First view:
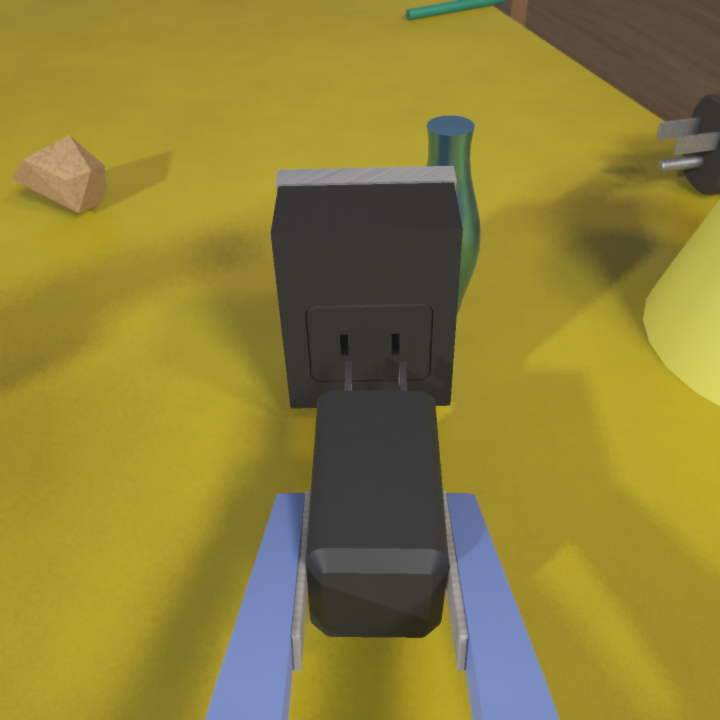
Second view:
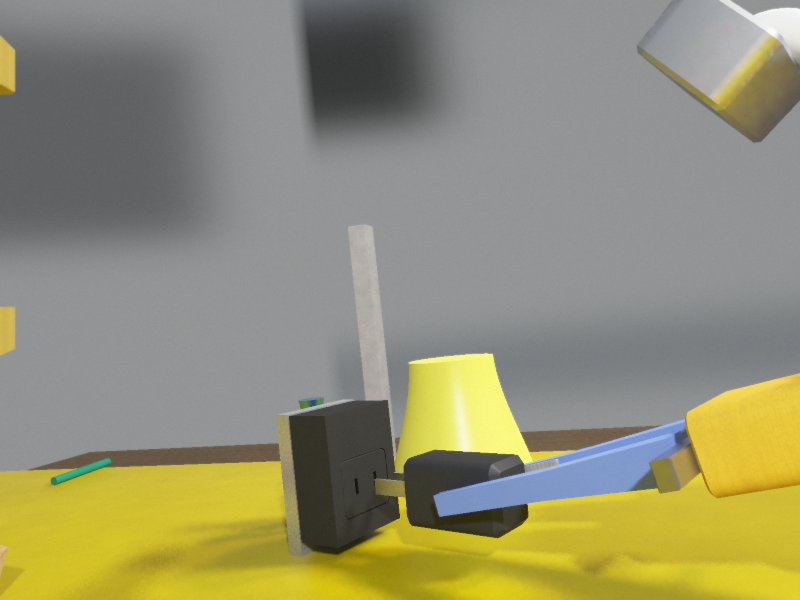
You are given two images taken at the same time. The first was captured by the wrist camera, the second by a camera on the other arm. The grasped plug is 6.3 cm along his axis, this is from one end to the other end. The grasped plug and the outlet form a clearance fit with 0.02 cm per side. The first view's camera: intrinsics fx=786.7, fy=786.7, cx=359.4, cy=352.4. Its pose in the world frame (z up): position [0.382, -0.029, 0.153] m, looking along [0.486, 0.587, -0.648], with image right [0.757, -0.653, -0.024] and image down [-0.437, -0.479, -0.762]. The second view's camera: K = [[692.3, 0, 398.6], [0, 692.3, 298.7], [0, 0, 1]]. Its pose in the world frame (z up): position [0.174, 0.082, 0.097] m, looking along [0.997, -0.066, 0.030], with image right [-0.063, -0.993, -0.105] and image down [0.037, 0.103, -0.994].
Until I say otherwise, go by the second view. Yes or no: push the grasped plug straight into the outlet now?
No. Move the grasped plug 1.2 mm towards the camera. Then guide it straight in.
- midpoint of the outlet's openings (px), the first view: (369, 344)
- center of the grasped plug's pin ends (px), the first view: (375, 370)
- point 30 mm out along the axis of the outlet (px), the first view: (371, 432)
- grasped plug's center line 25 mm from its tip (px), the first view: (375, 448)
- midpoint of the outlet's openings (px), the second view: (366, 482)
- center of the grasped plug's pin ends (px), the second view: (385, 482)
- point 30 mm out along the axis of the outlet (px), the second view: (421, 486)
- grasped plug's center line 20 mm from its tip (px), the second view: (422, 486)
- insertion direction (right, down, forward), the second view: [-0.79, 0.10, 0.60]
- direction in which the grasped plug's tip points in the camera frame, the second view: [-0.79, 0.08, 0.61]
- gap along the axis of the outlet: 9.6 mm
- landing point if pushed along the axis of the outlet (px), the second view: (367, 481)
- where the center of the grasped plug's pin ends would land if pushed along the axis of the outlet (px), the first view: (374, 344)
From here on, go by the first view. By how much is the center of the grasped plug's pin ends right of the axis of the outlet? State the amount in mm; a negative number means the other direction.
1.3
